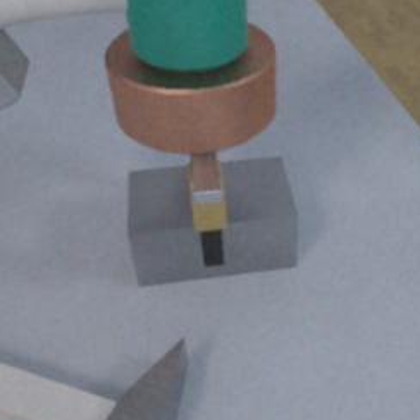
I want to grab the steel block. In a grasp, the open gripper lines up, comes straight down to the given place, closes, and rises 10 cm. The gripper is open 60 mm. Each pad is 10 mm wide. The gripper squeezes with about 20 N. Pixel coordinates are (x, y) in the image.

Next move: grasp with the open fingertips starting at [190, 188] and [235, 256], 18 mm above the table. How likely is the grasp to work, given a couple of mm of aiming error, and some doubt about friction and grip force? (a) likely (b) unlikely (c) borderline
c
